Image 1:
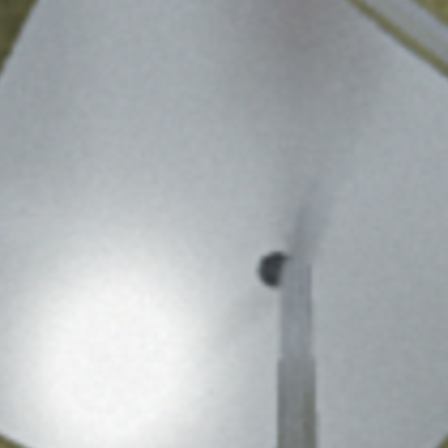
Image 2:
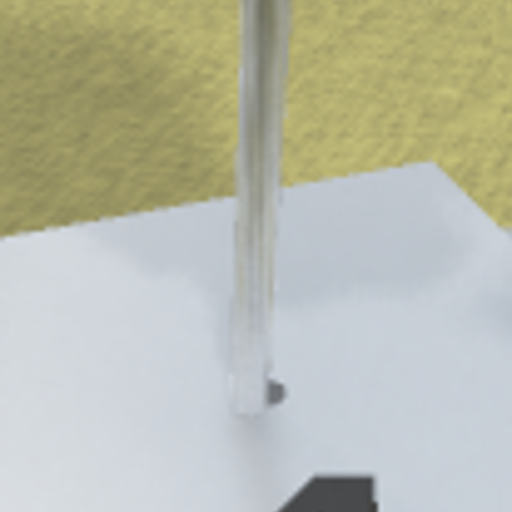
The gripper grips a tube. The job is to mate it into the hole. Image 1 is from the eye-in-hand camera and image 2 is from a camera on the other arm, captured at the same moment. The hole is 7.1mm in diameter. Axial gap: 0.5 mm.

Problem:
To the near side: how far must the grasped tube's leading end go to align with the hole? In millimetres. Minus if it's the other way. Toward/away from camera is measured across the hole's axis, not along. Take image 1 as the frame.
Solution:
0

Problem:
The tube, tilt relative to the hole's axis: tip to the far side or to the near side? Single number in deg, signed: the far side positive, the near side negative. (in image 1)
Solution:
7.4

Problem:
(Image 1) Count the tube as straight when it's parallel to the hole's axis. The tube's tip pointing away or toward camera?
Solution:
away
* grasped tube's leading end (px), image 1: (296,271)
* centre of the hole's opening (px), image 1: (276,270)
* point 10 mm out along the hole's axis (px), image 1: (275,298)
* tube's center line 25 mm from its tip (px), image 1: (296,326)
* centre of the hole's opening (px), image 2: (262,393)
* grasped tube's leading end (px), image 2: (248,402)
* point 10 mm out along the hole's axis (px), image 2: (257,336)
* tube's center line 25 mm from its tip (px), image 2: (255,259)
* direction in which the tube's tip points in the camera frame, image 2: [-0.14, 0.70, 0.70]
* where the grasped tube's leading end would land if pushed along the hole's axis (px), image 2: (248,405)
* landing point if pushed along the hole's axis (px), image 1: (296,269)
